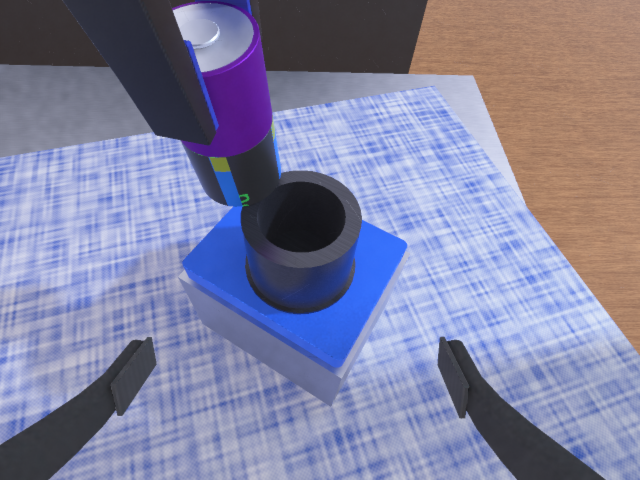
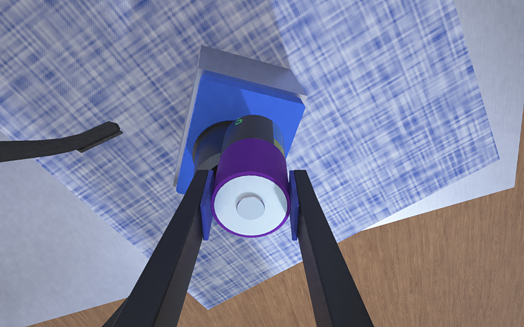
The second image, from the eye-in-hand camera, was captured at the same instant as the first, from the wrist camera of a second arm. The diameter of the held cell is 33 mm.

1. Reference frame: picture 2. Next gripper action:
Tilt the held cell's tail end 6° right and 3° away from the camera, pivoting on its tip. Move the held cell 14.8 mm left and 27.9 mm away from the camera. Then push it straight in.
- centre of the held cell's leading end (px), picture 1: [241, 173]
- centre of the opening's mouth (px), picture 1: [301, 214]
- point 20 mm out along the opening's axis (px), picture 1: [302, 180]
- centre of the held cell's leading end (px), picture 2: [253, 142]
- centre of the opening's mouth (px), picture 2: [233, 185]
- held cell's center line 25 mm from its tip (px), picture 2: [252, 164]
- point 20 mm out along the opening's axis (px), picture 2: [234, 206]
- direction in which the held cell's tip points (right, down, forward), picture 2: [0.00, -0.48, 0.88]
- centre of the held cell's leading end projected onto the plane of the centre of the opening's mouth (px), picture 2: [253, 140]
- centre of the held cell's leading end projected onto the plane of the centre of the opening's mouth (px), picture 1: [241, 176]
